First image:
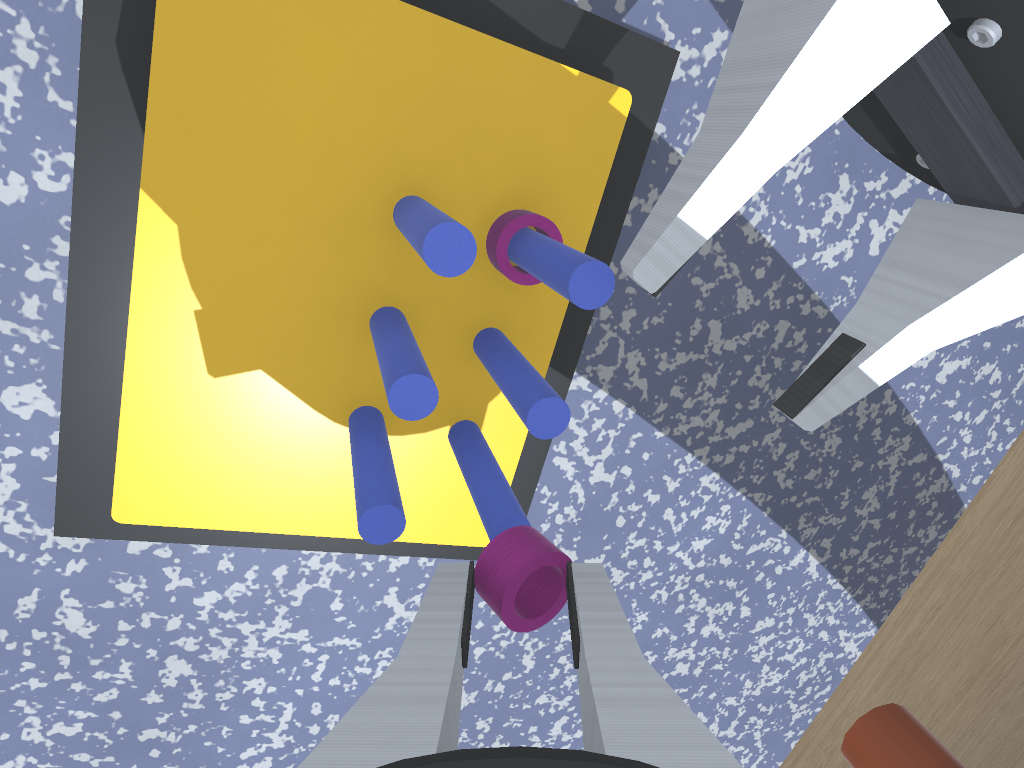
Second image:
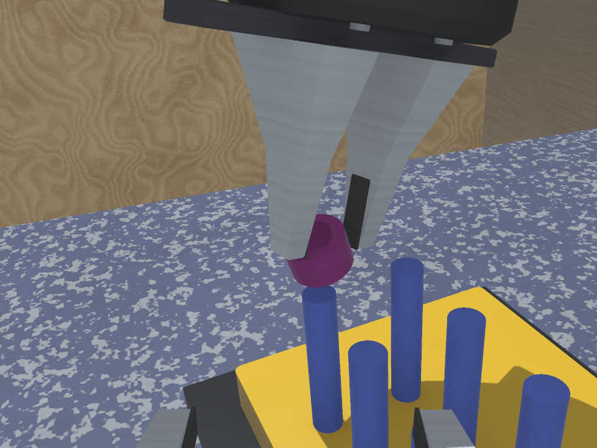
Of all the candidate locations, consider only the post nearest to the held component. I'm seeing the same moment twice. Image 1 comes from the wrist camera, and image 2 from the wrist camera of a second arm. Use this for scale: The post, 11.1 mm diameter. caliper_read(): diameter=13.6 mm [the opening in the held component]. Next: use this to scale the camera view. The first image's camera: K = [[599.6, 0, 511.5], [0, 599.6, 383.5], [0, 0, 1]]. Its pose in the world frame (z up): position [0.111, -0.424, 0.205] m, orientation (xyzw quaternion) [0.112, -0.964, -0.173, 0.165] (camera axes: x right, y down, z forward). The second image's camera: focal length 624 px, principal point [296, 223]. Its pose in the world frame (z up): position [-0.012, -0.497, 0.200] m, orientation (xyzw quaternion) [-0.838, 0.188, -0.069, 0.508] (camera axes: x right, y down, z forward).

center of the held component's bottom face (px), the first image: [509, 563]
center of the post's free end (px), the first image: [511, 534]
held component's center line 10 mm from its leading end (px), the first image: [533, 586]
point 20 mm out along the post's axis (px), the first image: [535, 587]
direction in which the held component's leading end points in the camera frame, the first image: [-0.55, -0.31, 0.78]
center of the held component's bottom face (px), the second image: [322, 264]
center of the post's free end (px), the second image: [318, 293]
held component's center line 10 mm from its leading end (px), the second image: [314, 241]
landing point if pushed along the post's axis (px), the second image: [324, 288]
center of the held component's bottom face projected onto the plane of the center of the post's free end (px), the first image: [499, 539]
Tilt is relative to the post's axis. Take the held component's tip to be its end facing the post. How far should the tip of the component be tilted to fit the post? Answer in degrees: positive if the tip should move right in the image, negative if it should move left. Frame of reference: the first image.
+16.7°
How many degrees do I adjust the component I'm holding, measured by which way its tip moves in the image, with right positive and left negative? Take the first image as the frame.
16.7°
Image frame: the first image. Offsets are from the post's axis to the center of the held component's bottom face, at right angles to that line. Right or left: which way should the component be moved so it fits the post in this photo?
right
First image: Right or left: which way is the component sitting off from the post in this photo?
left
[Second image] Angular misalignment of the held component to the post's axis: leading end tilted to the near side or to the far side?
far side
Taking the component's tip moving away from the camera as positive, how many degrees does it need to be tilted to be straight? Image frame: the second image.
-12.0°
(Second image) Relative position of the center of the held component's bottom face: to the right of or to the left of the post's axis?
right
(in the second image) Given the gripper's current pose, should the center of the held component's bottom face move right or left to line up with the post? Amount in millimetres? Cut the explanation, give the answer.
left, 2 mm
